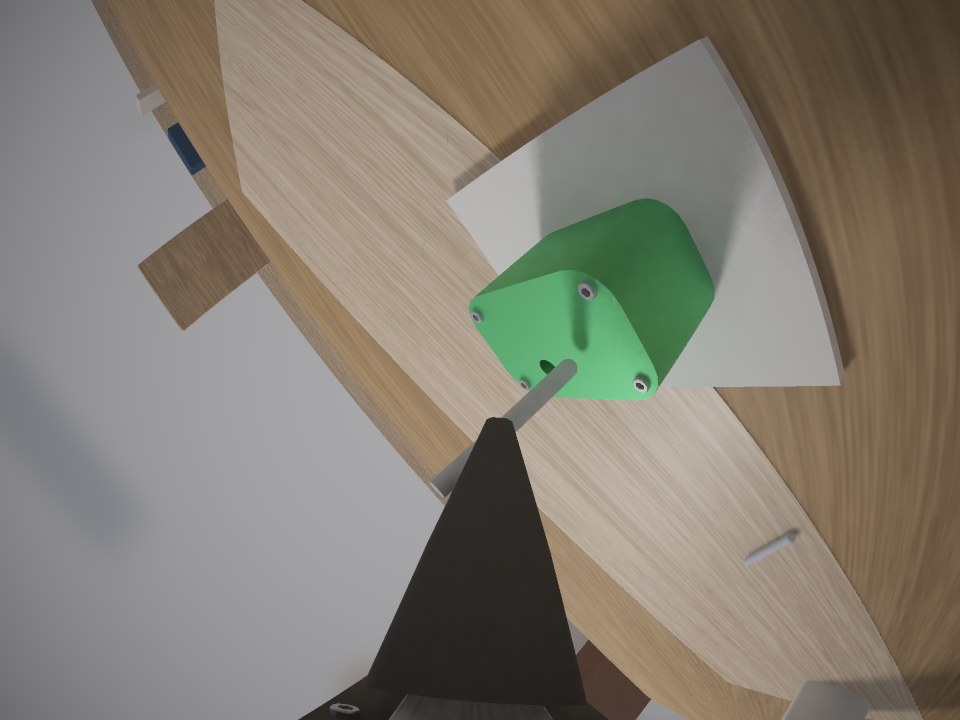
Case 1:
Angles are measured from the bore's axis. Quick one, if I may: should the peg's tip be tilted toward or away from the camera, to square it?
Away

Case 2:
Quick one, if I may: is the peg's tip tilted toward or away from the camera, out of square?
Toward

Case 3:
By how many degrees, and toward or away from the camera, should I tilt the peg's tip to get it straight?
3 degrees, away from the camera.

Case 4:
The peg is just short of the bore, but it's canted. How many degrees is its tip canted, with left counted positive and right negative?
-4°

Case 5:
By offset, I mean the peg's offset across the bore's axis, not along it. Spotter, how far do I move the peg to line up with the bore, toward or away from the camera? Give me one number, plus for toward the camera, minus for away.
-14.4 mm

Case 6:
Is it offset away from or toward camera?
Toward

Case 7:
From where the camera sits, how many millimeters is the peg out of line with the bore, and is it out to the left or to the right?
3.7 mm, to the right

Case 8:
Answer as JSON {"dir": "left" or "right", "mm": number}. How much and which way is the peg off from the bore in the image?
{"dir": "right", "mm": 3.7}

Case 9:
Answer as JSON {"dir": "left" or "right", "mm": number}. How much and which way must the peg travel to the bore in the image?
{"dir": "left", "mm": 3.7}
